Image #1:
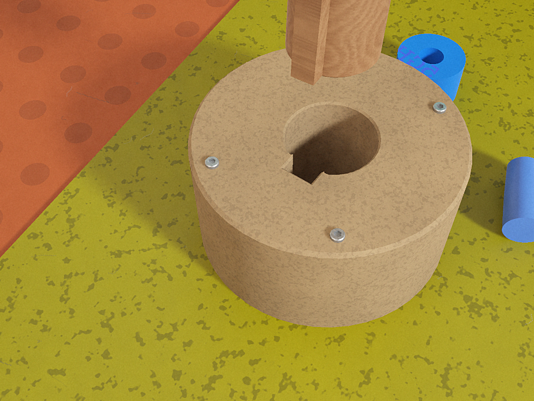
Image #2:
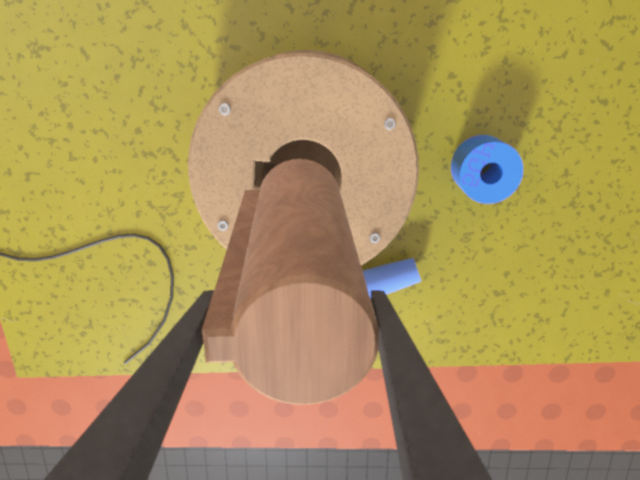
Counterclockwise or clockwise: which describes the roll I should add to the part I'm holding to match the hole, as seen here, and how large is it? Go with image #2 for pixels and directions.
Clockwise, 5°.
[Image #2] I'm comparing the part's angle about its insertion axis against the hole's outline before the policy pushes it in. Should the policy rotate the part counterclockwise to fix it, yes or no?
No.
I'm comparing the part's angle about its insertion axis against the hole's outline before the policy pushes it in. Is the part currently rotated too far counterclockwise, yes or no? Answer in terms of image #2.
Yes.
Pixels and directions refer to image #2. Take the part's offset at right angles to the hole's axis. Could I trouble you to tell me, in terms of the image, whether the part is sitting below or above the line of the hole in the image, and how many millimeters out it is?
Above, 3 mm
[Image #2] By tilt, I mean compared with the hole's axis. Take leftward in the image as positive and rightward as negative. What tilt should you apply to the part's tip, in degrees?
-3°
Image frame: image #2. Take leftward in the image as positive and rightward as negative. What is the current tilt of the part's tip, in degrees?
3°
